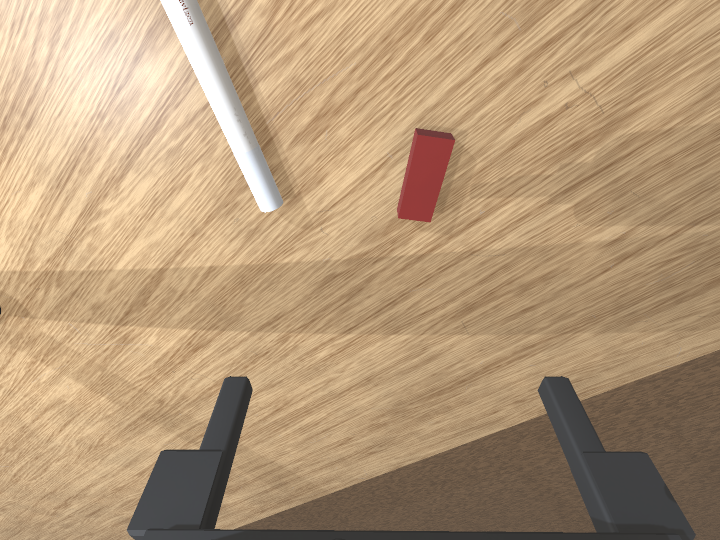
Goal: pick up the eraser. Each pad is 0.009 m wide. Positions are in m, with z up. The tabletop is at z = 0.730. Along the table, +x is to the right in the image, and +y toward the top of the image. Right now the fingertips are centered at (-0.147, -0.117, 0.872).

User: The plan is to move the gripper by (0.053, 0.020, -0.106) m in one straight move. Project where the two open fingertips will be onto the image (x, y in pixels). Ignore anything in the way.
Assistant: (381, 205) and (573, 203)

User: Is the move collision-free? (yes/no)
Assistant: yes

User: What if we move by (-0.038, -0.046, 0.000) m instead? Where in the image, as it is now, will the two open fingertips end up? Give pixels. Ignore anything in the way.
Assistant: (190, 438) and (426, 439)

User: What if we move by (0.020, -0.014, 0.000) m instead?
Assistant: (305, 401) and (575, 402)
